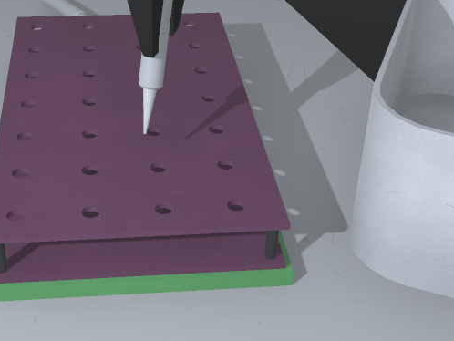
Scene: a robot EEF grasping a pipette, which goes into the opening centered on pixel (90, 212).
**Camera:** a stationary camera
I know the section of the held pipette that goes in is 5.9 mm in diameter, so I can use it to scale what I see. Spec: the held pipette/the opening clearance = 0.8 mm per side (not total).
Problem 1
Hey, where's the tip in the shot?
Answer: [144, 133]
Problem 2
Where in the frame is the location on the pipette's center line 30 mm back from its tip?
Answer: [152, 64]
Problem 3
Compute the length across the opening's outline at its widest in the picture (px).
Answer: 19 px
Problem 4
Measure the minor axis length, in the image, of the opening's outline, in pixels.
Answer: 11 px
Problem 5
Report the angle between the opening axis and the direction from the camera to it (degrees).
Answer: 52.5°
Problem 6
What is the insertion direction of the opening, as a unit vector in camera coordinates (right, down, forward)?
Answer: [-0.02, 0.85, 0.53]
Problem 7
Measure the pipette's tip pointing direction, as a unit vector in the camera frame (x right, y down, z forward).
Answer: [-0.12, 0.95, 0.28]
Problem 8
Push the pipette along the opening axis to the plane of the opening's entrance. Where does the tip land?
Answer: [145, 167]
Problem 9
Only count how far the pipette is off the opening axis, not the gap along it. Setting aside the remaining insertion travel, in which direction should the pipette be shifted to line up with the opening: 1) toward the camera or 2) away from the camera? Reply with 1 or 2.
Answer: 1
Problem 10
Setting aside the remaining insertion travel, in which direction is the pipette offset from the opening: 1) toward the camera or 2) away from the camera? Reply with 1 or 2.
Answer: 2
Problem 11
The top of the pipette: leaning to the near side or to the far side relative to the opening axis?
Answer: far side
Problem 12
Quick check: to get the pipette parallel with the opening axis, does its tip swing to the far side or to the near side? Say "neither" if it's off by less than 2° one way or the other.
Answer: far side
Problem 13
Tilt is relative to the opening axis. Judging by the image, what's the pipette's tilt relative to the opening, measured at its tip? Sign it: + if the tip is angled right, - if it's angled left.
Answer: -7.1°
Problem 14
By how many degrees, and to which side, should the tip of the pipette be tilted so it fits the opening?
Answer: 7.1° to the right
